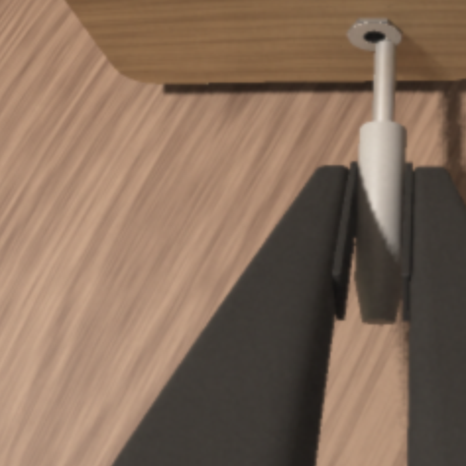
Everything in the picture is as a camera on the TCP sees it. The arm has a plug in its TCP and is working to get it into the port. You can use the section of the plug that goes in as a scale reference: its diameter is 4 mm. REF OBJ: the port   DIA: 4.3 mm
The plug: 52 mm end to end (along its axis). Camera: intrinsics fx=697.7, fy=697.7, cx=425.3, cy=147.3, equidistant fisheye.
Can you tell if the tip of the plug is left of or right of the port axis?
Right
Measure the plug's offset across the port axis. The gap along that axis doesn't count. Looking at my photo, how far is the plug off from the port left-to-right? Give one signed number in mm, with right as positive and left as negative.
+2.2 mm
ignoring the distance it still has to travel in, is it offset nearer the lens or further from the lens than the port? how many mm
further from the lens, 1.9 mm
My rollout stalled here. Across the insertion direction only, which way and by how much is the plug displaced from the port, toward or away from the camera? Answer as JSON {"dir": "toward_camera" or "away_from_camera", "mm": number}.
{"dir": "away_from_camera", "mm": 1.9}
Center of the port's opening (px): [374, 37]
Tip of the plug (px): [386, 43]
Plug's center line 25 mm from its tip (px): [382, 167]
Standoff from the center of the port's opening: 0.1 mm
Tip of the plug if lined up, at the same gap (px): [374, 37]
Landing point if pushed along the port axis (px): [386, 43]
